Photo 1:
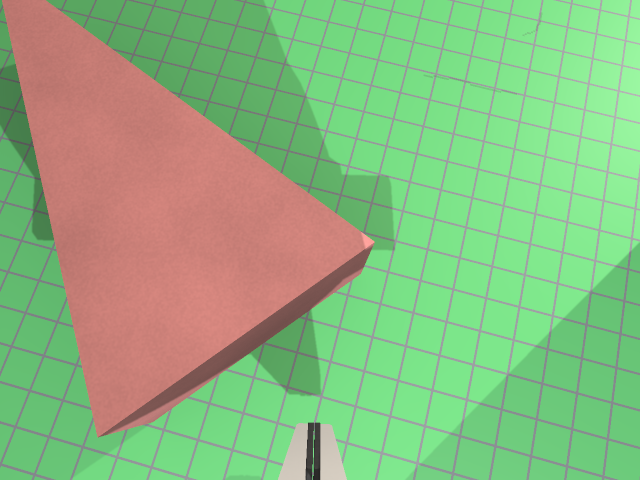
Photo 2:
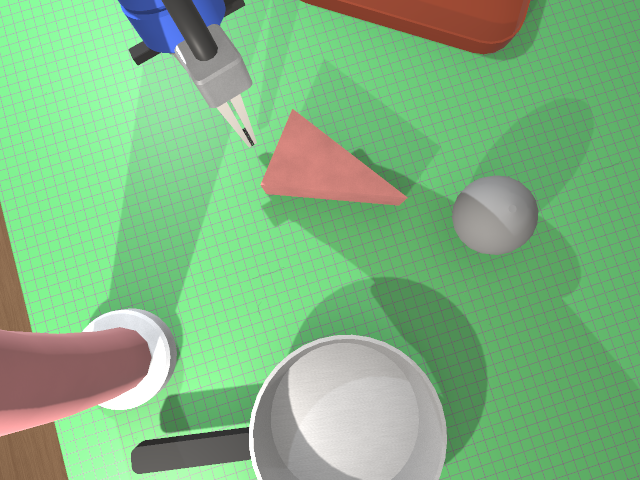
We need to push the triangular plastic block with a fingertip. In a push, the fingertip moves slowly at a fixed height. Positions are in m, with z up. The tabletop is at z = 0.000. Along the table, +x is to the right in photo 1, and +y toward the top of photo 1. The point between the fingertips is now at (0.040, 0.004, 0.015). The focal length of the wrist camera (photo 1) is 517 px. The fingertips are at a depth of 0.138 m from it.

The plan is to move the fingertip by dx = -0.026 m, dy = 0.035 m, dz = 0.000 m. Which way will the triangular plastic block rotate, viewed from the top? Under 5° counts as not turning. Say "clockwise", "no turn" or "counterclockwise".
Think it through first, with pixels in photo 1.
The push goes from (314, 430) to (224, 299).
In photo 1, it goes mostly up.
The center of mass is at (170, 217). Projected to the push's height, it's at (175, 223).
The push's line passes through the center of mass.
Pushing up, through the center of mass, slides it with almost no turn.
Answer: no turn

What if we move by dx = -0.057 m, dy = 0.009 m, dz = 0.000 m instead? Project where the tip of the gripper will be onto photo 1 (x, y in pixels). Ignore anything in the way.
(101, 396)

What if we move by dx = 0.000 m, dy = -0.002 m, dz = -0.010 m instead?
(314, 433)

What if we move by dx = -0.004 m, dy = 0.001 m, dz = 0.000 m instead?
(300, 428)

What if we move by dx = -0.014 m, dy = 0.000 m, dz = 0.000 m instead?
(261, 431)

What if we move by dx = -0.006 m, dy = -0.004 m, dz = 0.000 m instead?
(291, 447)
